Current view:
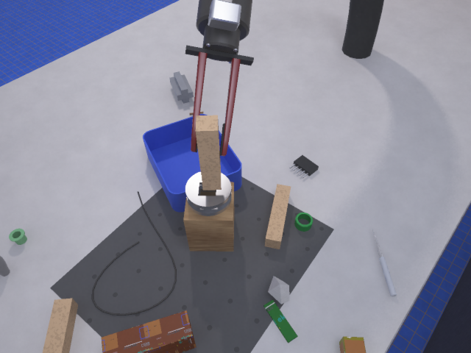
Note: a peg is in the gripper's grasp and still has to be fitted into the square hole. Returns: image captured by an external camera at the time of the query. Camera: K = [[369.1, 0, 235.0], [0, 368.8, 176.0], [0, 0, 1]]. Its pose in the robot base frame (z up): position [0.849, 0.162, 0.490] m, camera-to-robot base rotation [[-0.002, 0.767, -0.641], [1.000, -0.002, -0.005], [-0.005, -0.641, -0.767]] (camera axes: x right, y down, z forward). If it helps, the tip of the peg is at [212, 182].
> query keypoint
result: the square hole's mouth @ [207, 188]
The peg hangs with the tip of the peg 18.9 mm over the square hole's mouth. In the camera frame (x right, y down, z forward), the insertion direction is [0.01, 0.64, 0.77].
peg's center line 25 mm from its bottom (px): [211, 171]
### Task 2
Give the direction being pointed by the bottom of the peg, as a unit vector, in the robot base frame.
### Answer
[-0.04, 0.00, -1.00]
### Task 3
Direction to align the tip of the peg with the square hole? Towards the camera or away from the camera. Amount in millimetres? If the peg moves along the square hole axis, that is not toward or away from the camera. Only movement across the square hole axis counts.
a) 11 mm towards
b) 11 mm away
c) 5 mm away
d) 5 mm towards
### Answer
c
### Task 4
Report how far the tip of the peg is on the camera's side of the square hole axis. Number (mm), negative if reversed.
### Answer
5
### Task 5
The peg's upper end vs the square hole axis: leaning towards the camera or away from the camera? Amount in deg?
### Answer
2 deg towards
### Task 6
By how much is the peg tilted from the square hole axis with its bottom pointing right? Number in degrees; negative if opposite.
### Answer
0
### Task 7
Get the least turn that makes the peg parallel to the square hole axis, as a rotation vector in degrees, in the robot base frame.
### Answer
[0, -2, 0]
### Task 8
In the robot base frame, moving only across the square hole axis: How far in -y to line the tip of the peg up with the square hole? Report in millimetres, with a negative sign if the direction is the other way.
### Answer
8
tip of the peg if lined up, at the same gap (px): [206, 180]
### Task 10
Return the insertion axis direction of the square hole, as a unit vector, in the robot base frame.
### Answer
[0.00, 0.00, -1.00]
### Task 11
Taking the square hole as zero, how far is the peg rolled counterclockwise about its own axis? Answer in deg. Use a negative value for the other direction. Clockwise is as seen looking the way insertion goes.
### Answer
3
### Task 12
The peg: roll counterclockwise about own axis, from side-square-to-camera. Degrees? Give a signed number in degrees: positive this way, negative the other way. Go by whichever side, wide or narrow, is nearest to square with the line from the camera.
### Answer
-4
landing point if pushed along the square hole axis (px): [212, 191]
